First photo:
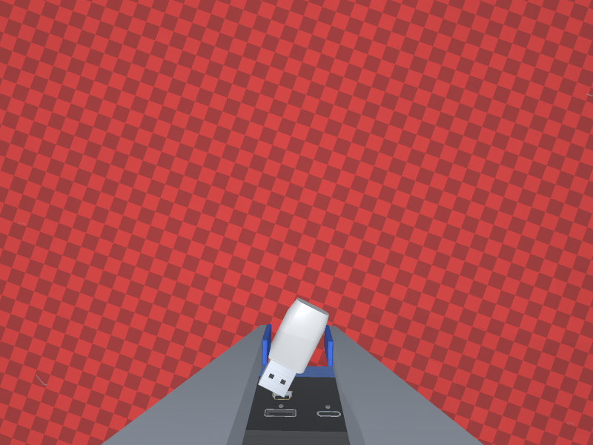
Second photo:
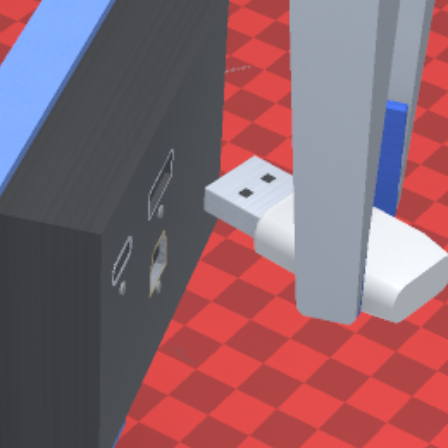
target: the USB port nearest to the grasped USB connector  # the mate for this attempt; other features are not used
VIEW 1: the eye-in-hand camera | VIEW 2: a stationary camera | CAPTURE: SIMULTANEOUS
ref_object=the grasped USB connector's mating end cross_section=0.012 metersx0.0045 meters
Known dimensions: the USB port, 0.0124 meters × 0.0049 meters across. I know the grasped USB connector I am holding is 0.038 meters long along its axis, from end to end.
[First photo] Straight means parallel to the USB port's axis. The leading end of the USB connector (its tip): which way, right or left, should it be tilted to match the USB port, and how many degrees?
Right, 26°
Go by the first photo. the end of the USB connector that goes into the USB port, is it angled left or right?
left
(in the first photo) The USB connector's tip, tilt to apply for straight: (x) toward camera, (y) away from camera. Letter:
x
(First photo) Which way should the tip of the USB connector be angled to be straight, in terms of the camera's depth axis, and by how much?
Toward the camera, 2°
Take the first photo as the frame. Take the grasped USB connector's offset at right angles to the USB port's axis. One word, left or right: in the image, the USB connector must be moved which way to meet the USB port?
right
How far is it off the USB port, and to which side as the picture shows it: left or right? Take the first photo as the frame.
3.9 mm to the left
